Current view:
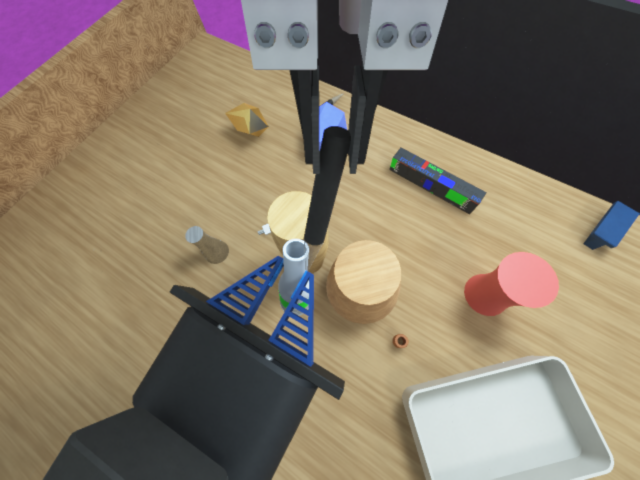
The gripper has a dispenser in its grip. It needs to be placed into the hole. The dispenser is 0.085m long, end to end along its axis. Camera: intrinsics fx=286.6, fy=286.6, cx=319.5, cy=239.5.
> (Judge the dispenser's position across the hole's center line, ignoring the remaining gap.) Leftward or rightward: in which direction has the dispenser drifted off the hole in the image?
Rightward
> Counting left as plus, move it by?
7 mm
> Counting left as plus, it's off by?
-7 mm
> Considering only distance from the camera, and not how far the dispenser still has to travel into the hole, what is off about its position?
It is too close to the camera
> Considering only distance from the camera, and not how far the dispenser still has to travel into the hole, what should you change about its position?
Move it farther from the camera
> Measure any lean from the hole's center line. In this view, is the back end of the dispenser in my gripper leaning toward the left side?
No
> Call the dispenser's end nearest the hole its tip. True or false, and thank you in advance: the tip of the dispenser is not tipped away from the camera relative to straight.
True
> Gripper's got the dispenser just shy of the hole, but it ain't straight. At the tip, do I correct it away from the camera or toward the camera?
Away
